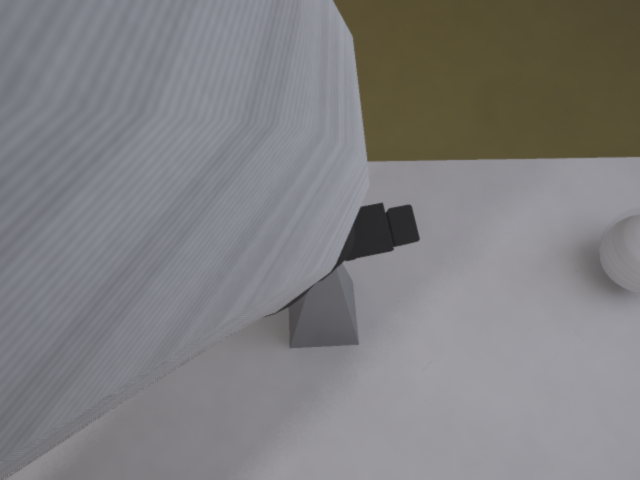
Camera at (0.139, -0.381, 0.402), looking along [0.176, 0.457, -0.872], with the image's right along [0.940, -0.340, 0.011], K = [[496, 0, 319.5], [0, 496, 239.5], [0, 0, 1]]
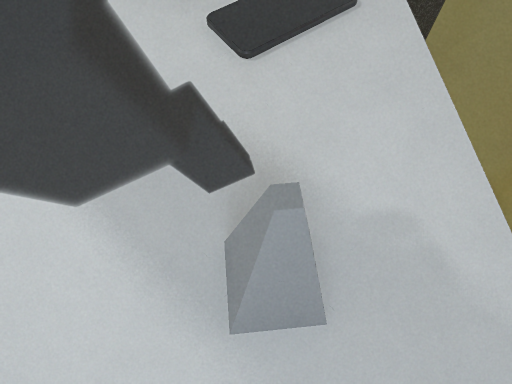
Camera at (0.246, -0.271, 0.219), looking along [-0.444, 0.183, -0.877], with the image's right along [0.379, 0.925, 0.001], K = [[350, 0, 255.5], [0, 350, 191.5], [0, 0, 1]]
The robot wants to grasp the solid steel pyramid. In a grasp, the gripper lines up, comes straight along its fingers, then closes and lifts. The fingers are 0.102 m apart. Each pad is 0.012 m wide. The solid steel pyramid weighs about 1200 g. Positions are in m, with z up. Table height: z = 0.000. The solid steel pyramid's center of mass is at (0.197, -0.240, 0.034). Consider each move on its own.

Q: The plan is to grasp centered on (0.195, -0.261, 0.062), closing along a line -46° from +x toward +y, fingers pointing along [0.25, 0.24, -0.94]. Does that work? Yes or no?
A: No

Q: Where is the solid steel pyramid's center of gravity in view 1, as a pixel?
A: (323, 298)

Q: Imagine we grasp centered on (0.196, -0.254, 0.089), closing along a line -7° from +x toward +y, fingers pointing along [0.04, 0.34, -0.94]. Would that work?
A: No.
